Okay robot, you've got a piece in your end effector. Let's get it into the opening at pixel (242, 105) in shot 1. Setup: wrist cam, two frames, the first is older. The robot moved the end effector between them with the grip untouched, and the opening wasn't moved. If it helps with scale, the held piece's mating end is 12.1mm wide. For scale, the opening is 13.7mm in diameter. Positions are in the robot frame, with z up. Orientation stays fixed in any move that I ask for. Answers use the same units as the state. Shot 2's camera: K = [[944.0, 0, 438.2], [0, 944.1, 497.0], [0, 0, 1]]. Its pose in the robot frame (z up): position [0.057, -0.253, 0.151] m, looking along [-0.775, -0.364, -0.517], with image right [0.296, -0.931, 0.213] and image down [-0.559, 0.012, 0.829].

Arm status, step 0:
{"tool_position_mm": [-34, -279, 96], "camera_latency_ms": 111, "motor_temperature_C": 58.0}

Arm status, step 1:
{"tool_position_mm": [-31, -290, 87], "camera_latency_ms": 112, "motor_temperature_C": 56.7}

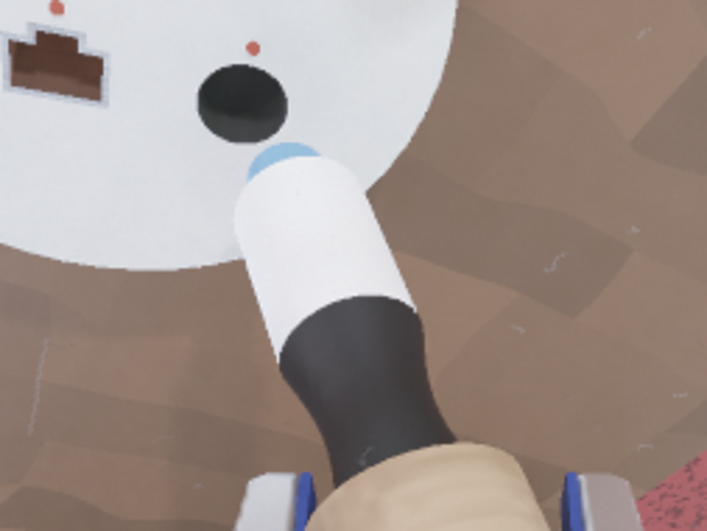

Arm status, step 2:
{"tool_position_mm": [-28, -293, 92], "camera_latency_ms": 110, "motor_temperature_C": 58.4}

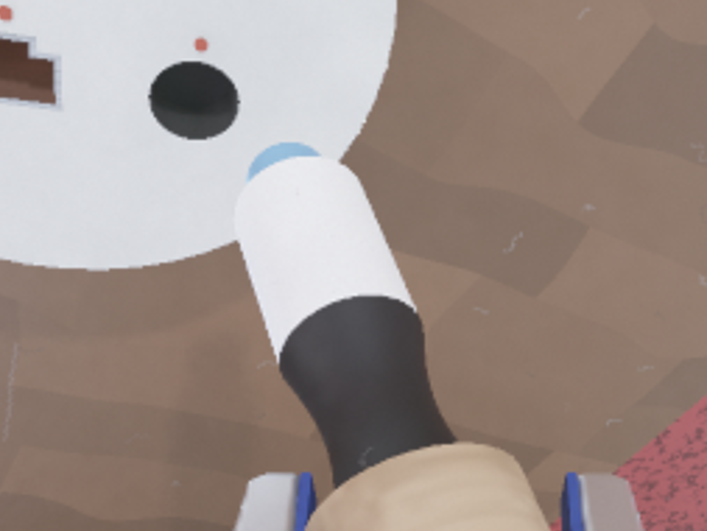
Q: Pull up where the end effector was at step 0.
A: [-34, -279, 96]
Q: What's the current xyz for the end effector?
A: [-28, -293, 92]
